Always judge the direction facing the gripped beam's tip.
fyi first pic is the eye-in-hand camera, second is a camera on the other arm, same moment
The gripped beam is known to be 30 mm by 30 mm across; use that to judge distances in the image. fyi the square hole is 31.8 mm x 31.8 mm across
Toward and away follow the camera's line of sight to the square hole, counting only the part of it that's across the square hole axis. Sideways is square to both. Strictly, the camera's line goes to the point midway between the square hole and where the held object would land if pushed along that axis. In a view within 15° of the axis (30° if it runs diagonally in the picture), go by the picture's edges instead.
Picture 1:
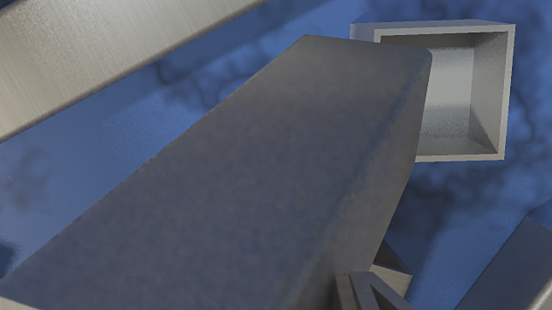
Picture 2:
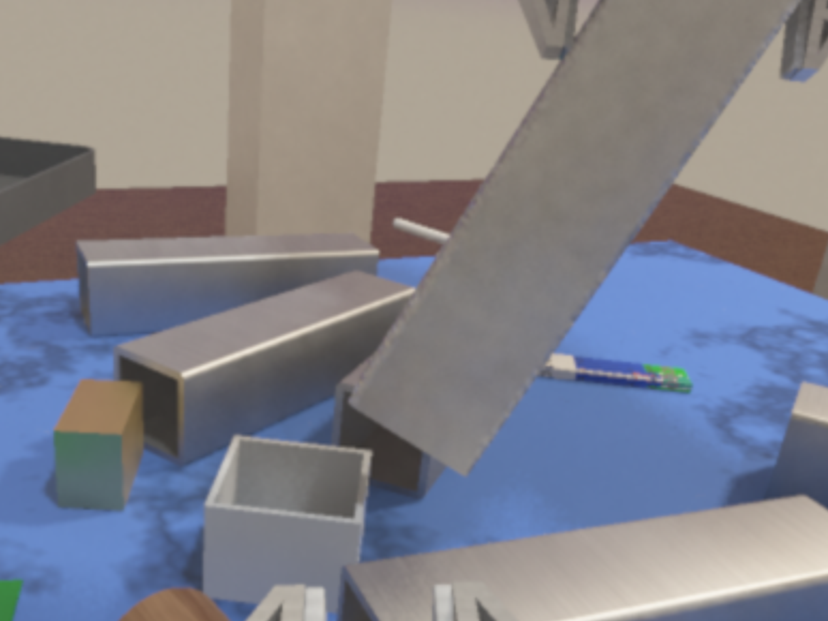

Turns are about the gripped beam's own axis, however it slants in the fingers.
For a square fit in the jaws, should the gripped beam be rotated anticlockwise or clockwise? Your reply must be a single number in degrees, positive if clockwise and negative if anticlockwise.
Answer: +3

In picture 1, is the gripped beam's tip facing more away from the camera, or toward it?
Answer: away
